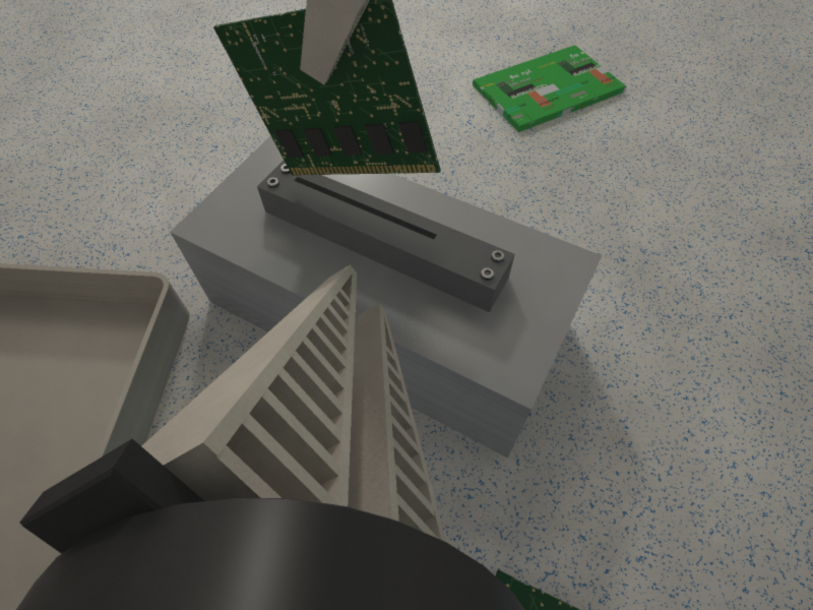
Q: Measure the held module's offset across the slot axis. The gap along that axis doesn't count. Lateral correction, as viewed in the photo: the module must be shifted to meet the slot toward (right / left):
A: Left

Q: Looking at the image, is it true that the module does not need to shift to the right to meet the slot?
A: Yes

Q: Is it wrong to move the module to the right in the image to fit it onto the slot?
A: Yes

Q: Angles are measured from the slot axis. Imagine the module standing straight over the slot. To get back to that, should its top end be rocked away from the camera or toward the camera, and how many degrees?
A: Toward the camera, 11 degrees.

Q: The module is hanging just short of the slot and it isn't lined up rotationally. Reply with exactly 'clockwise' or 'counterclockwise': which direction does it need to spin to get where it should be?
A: clockwise

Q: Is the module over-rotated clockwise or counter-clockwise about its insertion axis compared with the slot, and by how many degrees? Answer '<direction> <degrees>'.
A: counter-clockwise 10

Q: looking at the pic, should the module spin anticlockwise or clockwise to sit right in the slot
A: clockwise

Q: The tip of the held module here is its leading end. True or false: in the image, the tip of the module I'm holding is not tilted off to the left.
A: True

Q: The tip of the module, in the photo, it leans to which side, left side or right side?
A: right

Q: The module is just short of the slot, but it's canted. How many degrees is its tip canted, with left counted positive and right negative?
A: -15°

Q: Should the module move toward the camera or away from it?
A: toward

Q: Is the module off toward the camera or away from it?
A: away

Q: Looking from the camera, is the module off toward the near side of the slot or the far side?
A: Far side
